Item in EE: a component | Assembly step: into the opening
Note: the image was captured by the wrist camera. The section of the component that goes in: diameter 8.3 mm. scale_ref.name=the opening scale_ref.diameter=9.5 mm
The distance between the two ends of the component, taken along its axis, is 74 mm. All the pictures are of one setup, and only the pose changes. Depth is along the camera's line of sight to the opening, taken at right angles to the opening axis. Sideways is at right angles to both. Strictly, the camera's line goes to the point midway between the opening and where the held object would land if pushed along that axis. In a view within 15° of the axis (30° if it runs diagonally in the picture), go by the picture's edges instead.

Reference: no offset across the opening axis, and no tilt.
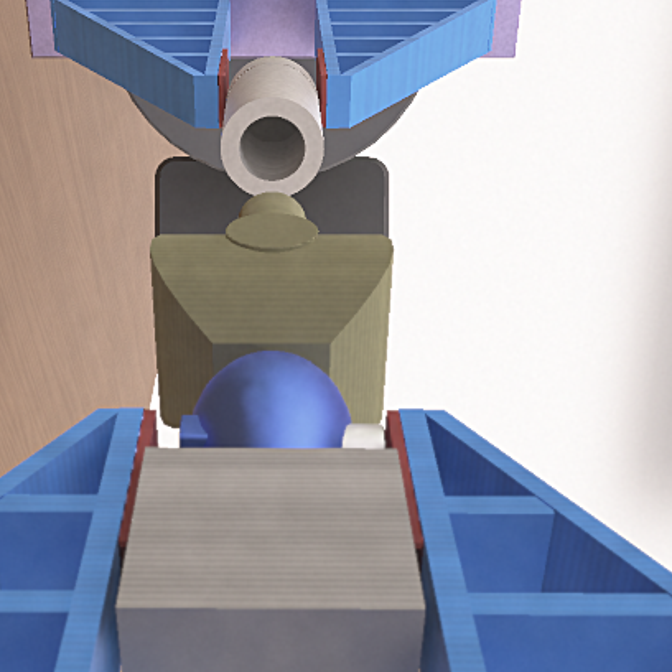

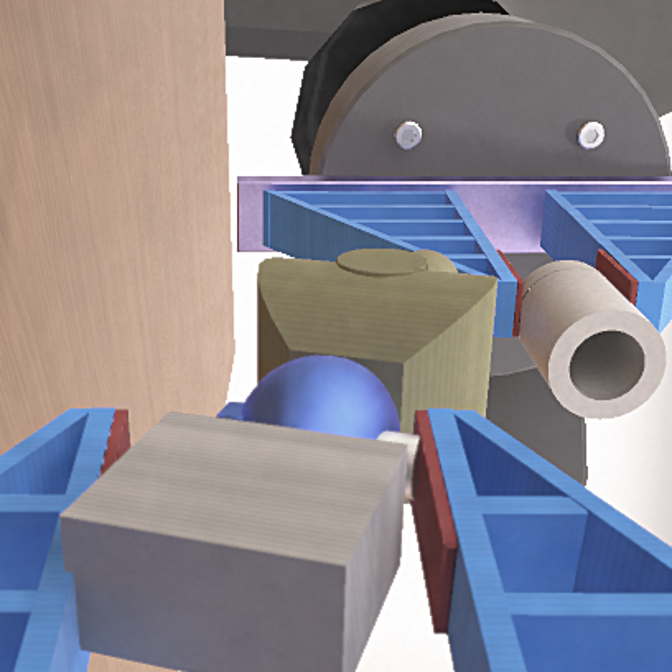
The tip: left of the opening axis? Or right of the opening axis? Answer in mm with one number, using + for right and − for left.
-23.7
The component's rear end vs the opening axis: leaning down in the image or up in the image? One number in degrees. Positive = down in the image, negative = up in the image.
0.4
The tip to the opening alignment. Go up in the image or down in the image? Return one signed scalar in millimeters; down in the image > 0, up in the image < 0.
11.2
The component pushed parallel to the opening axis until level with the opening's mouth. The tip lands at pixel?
(424, 279)

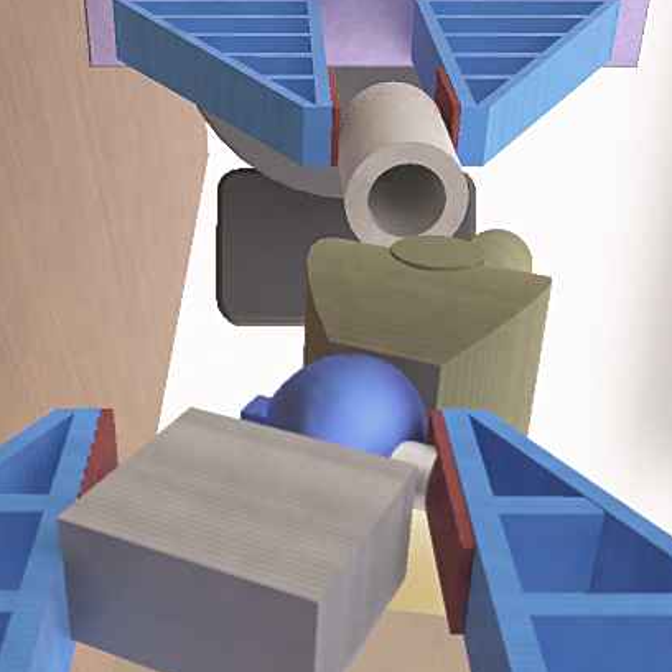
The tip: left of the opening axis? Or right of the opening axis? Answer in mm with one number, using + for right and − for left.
7.9
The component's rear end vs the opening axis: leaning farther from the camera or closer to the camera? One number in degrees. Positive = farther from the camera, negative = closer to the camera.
-15.3
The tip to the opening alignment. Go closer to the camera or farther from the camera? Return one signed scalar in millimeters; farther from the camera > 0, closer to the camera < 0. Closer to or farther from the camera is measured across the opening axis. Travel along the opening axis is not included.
-8.4
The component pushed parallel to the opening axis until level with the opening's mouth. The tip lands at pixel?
(489, 238)

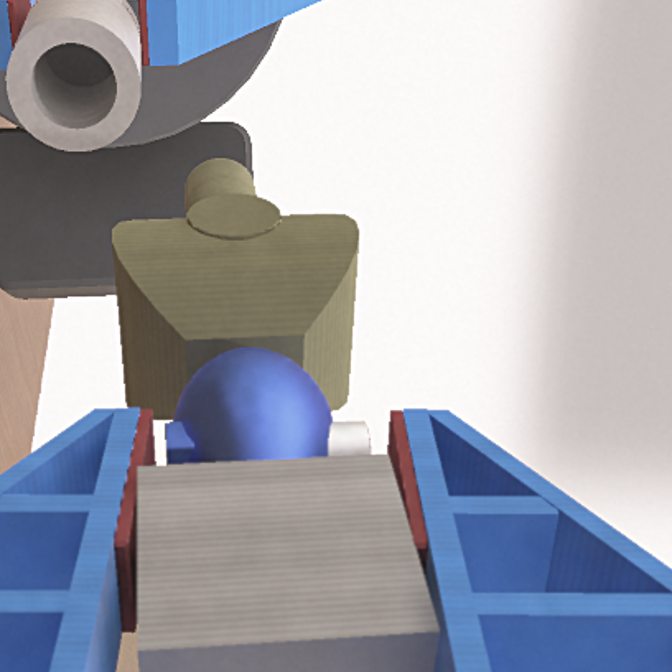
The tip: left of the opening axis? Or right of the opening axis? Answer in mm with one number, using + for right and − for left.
16.4
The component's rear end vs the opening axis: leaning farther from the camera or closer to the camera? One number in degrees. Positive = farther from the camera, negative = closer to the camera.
5.1
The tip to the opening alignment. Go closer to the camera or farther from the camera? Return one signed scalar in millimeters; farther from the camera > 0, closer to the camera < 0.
-11.8
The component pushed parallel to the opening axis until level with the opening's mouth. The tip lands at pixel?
(219, 188)

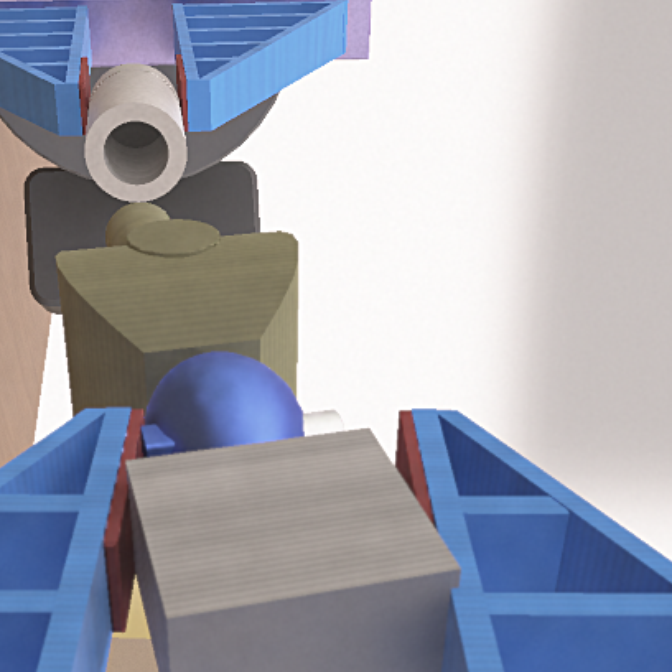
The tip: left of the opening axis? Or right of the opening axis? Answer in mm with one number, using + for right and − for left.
0.1
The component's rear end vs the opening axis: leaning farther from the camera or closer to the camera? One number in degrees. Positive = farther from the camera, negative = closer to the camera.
-0.7
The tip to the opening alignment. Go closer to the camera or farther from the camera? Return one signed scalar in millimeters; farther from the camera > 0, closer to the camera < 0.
0.3
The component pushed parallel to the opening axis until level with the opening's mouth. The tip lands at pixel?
(136, 151)

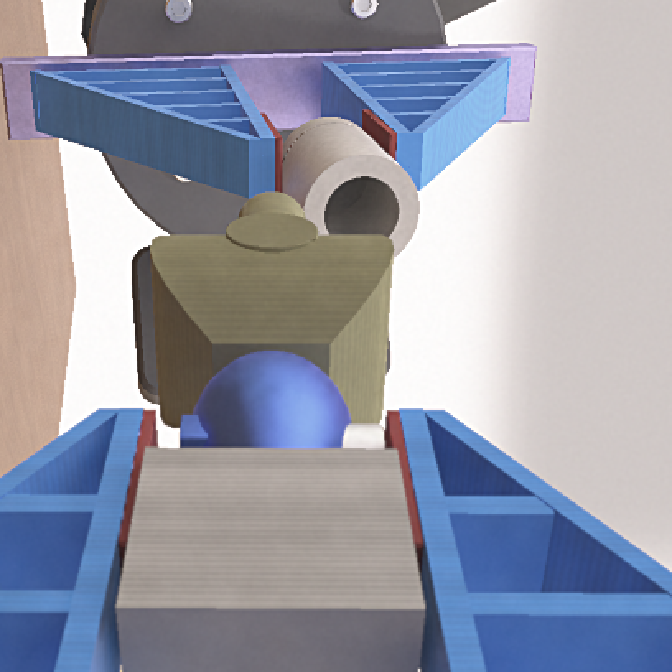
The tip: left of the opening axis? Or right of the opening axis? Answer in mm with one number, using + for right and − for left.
-11.7
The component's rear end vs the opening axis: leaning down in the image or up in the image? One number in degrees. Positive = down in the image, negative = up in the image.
5.2
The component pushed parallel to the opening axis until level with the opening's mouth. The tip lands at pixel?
(268, 216)
